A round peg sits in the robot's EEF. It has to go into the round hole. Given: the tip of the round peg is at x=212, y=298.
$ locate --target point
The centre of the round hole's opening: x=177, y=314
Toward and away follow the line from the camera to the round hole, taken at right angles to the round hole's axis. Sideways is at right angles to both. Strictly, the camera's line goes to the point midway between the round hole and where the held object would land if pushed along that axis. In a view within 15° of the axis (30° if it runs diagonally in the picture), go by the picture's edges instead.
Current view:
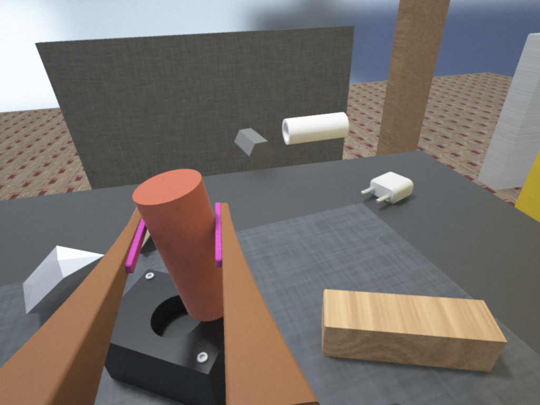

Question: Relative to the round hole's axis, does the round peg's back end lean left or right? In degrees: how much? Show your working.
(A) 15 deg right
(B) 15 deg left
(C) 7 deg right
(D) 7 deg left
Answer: Tip at x=212, y=298
50 mm back along its center line: x=179, y=215
If it were straight, that would be at x=196, y=213
The difference has a component of 16.3 px left
At about 2.56 px/mm, that's 16.3 / 2.56 = 6.4 mm
Its back end leans asin(6.4 / 50) = 7° that way, so its tip points right
Answer: D
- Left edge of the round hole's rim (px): x=150, y=323
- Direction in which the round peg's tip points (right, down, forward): [0.17, 0.83, 0.53]
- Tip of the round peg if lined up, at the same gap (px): x=173, y=300
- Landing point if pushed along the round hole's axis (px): x=215, y=312
